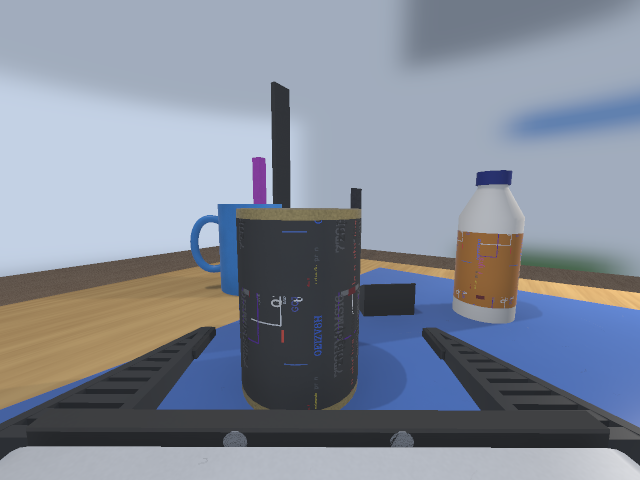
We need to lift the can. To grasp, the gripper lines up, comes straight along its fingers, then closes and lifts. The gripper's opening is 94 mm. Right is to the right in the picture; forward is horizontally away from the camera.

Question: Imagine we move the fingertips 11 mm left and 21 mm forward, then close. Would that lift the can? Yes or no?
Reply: No

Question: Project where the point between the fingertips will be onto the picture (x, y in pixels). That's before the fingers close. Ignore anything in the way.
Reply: [298, 313]

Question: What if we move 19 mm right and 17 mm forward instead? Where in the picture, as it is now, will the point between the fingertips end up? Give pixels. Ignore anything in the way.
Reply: [354, 315]

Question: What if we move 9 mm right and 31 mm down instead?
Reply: [337, 393]

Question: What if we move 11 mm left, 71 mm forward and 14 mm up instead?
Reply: [304, 266]

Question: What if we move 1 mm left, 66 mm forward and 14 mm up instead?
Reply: [318, 267]

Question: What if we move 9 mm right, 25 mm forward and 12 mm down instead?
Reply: [335, 330]

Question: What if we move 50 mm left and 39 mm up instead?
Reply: [205, 246]

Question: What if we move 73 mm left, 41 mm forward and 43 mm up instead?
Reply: [194, 229]

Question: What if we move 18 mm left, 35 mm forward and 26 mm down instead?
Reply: [289, 344]
